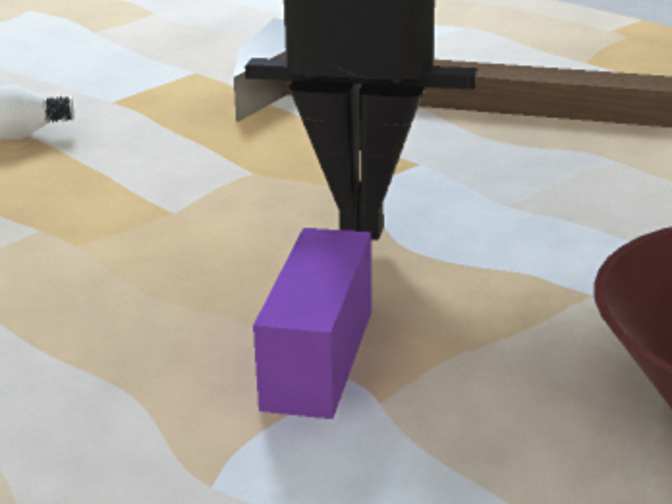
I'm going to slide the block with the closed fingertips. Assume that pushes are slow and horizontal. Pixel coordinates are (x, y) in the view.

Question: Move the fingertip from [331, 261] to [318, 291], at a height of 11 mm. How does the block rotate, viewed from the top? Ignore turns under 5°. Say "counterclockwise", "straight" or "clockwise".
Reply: straight
